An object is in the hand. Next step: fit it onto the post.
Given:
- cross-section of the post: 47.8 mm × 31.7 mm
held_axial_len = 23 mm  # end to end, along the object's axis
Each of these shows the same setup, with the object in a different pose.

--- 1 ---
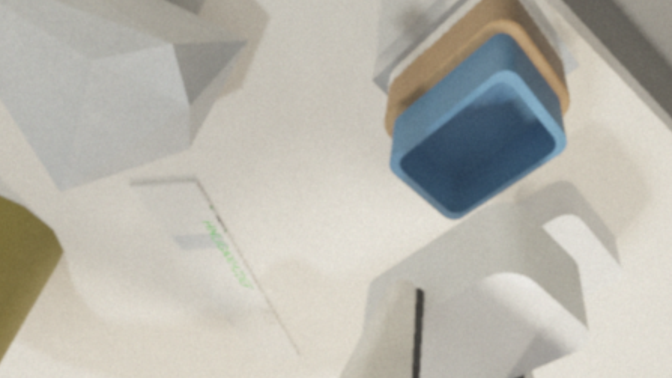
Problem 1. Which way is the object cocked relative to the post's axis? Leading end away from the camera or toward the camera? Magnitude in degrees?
0°

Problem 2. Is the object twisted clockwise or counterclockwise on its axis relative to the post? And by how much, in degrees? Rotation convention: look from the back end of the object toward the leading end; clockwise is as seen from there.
0°

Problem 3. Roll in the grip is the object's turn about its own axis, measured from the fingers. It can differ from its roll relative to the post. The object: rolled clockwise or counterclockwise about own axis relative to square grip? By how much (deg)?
0°

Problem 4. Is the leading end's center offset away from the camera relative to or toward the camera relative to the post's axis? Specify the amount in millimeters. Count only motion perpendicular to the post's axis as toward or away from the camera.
away, 14.5 mm

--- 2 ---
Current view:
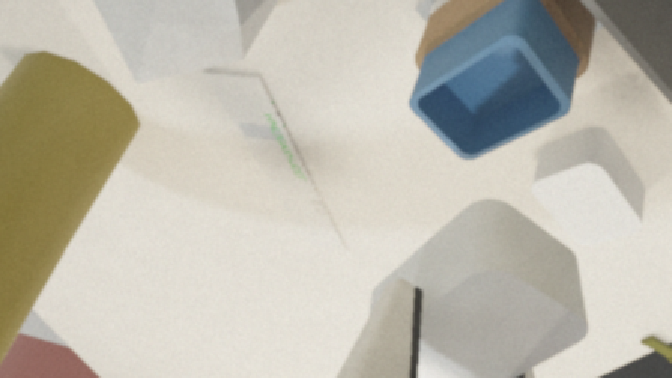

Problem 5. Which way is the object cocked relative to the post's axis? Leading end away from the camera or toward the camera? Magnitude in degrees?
away, 13°

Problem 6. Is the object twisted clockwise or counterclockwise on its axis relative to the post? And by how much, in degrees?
counterclockwise, 8°

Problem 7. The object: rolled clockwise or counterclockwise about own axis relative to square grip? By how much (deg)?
counterclockwise, 8°

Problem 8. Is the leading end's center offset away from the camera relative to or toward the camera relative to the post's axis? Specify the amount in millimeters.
away, 3.0 mm

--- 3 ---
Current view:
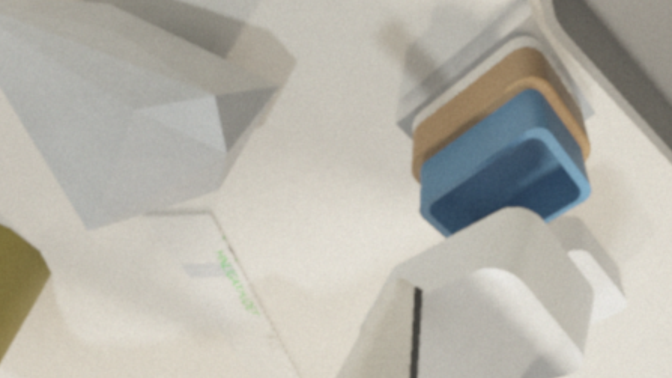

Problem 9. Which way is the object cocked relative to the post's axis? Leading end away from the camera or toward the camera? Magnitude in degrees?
away, 6°

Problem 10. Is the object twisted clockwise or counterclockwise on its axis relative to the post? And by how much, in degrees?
counterclockwise, 2°

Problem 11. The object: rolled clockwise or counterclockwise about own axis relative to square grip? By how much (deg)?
counterclockwise, 1°

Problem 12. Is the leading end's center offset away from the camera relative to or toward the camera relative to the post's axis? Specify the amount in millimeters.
away, 3.6 mm

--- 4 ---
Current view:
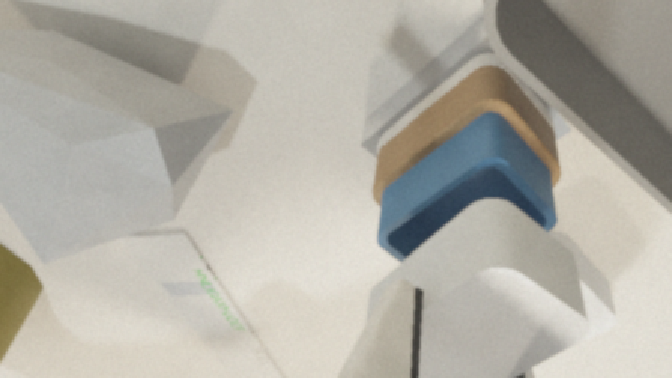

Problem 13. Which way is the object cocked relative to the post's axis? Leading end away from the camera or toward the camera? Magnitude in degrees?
away, 1°

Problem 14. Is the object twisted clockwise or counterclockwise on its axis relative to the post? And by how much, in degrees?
counterclockwise, 6°

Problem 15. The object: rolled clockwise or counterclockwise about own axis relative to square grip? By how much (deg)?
counterclockwise, 6°

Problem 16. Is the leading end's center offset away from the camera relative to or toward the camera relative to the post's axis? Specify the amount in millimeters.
away, 3.7 mm
